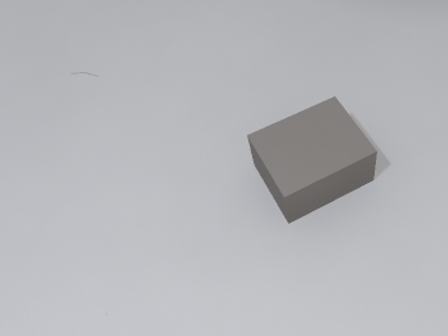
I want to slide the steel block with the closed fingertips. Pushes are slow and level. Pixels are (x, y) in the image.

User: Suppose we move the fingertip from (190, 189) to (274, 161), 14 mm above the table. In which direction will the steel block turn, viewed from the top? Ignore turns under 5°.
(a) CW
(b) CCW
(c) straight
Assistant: c
